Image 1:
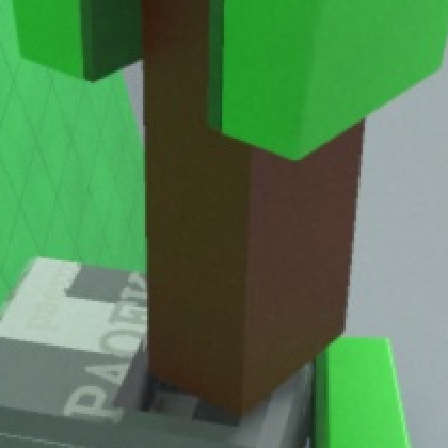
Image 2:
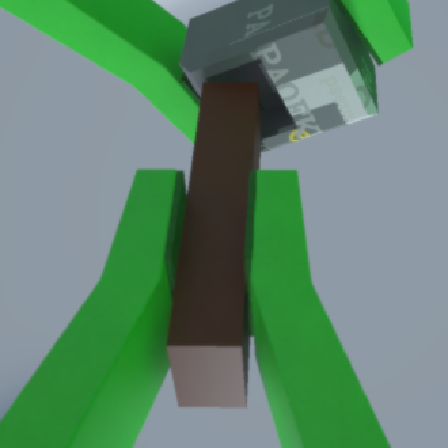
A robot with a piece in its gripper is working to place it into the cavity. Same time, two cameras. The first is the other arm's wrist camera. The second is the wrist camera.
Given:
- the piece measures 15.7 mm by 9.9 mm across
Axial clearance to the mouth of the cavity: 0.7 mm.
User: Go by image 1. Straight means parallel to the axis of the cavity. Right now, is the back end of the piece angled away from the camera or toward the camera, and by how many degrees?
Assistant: Away from the camera, 3 degrees
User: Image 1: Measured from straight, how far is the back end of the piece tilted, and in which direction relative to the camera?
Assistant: 3°, away from the camera
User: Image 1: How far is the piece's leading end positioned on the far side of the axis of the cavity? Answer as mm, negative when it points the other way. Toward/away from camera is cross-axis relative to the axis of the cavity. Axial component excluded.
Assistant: -0.3
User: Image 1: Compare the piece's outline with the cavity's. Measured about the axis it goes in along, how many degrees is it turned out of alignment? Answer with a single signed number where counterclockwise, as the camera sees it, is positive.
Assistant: -24 degrees
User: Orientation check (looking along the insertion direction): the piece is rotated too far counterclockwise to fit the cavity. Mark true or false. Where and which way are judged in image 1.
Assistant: False
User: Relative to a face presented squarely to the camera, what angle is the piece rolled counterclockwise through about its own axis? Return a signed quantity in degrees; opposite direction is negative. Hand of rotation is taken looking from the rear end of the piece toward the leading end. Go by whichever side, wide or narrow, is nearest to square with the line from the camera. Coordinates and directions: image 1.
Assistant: -35
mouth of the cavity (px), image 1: (198, 355)
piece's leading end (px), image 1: (249, 352)
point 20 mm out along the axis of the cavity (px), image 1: (197, 157)
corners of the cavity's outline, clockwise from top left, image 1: (163, 291), (277, 308), (238, 427), (111, 406)
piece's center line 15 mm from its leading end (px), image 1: (255, 202)
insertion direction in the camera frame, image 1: [-0.04, 0.75, 0.66]
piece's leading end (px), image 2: (232, 116)
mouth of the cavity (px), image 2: (252, 103)
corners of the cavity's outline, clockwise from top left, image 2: (205, 78), (260, 58), (298, 127), (246, 145)
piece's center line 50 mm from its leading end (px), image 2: (212, 339)
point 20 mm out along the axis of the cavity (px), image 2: (244, 175)
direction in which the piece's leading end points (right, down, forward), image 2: [0.01, -0.73, 0.69]
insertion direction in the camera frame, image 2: [0.04, -0.69, 0.72]
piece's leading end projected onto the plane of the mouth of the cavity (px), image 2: (233, 113)
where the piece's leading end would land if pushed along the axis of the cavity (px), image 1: (248, 358)
